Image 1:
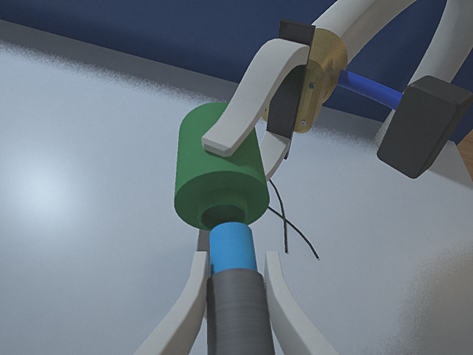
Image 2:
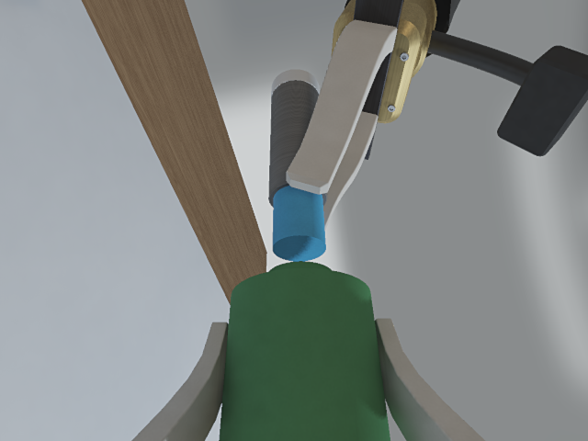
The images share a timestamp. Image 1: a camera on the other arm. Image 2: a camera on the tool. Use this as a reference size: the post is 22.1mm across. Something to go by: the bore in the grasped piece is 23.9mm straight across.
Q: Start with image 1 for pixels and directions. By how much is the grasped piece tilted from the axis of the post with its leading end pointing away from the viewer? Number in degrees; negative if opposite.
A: 0

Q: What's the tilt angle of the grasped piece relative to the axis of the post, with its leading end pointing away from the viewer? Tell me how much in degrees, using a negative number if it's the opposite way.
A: 0

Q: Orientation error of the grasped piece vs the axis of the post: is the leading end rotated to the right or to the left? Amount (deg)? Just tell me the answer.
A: 0°
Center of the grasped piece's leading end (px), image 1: (223, 218)
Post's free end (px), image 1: (230, 234)
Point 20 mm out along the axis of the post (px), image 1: (228, 204)
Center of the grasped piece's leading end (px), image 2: (300, 276)
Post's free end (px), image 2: (299, 249)
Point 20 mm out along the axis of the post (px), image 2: (300, 295)
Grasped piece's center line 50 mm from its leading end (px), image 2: (303, 416)
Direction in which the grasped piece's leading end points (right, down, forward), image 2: [-0.01, -0.84, 0.55]
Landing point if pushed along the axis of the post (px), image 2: (299, 253)
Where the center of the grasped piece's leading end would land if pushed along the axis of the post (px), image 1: (224, 234)
